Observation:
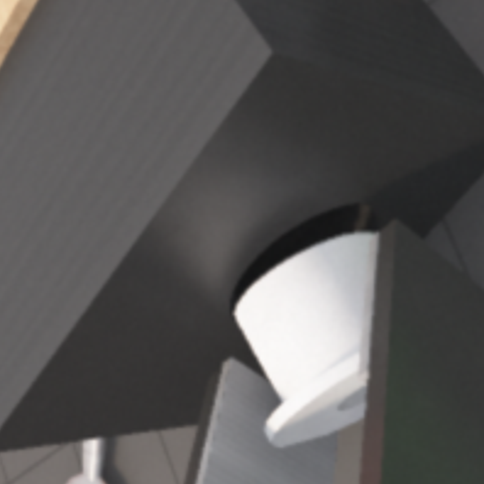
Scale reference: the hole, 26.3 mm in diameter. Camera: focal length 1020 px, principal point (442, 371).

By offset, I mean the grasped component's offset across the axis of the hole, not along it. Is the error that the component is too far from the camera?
No
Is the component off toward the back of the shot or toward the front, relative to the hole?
Toward the front
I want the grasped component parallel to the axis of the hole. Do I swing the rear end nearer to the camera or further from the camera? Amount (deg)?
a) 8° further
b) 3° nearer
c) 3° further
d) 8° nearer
d
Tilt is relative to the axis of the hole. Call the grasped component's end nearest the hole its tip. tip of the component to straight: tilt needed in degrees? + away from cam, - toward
+8°
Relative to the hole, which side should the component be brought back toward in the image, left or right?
Right
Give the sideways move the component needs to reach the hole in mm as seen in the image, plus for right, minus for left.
+2 mm
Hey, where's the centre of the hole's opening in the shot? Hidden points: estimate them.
(314, 269)
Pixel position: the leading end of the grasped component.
(310, 280)
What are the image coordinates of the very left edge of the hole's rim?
(245, 314)
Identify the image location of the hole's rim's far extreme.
(333, 297)
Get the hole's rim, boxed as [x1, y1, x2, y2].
[241, 211, 383, 321]
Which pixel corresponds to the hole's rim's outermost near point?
(292, 235)
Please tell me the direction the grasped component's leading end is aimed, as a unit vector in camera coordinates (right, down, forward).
[-0.50, -0.85, 0.18]
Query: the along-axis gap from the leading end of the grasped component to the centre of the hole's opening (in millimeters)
2 mm
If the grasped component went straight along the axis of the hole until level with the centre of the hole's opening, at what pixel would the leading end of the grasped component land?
(302, 268)
